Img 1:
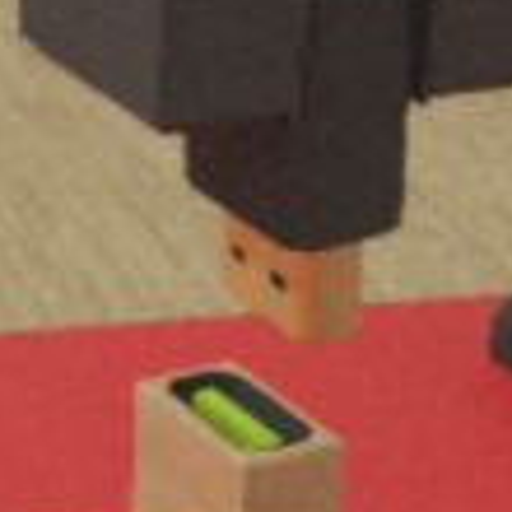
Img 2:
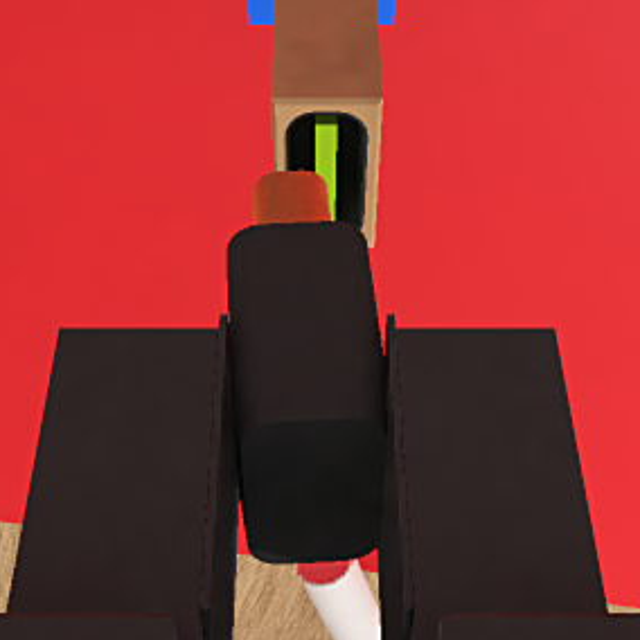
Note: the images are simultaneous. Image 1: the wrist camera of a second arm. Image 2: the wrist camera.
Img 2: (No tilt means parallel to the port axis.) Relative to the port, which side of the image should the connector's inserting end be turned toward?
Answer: Right

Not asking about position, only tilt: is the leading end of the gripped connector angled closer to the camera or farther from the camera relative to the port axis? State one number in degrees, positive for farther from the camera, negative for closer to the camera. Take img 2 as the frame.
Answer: 1

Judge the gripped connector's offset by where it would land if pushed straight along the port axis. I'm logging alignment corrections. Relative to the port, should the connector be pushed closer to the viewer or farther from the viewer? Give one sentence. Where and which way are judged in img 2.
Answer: It should be pushed farther from the viewer.

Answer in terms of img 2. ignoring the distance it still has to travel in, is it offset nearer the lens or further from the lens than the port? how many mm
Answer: nearer the lens, 2.1 mm
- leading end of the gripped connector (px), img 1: (289, 305)
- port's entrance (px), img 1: (238, 409)
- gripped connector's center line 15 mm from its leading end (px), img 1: (292, 144)
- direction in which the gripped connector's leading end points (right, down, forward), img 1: [-0.03, 0.82, 0.57]
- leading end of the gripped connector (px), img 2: (290, 234)
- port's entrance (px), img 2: (325, 180)
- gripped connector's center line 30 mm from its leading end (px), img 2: (313, 488)
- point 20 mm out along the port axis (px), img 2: (327, 324)
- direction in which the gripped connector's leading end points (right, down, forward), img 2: [-0.07, -0.77, 0.64]
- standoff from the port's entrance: 10.4 mm
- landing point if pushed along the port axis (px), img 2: (291, 163)
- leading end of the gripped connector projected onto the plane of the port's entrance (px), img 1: (282, 411)
